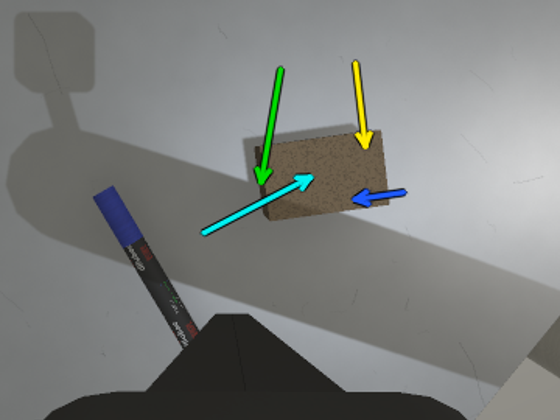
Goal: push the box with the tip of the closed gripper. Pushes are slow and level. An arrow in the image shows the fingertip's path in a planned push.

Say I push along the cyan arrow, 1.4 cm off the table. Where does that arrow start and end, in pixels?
From [203, 232] to [310, 177]

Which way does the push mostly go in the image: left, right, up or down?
right

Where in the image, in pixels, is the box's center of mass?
[318, 174]

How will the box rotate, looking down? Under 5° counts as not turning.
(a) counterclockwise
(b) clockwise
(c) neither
c
